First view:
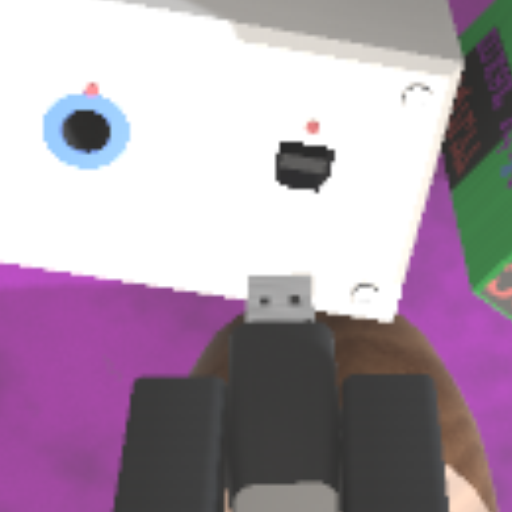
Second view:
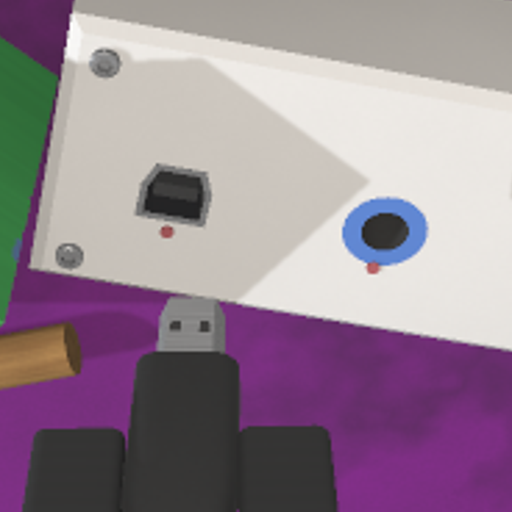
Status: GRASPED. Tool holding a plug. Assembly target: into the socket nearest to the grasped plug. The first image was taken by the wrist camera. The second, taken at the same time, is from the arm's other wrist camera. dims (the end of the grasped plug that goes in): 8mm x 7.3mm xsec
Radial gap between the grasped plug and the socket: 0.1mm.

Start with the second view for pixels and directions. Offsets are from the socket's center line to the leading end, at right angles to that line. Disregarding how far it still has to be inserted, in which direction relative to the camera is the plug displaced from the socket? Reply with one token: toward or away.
toward
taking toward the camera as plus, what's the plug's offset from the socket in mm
+2.0 mm
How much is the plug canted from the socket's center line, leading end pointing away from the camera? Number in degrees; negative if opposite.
-0.2
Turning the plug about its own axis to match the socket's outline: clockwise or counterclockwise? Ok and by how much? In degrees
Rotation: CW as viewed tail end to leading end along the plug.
12.3° clockwise
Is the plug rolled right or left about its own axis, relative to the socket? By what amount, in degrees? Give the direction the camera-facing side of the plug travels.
12.3° left
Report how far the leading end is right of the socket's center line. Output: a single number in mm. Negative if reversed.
3.3
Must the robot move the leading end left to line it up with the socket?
Yes
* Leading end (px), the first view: (279, 298)
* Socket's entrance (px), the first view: (303, 166)
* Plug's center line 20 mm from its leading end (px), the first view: (283, 403)
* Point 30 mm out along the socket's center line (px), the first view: (307, 289)
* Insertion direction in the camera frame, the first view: [-0.02, -0.46, 0.89]
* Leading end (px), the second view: (193, 319)
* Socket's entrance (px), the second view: (175, 194)
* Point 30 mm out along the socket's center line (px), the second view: (165, 332)
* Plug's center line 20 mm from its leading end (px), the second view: (185, 434)
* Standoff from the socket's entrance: 29.4 mm
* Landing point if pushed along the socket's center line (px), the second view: (199, 185)
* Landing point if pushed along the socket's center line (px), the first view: (279, 177)
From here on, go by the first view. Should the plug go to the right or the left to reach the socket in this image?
The right
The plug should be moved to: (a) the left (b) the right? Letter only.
b
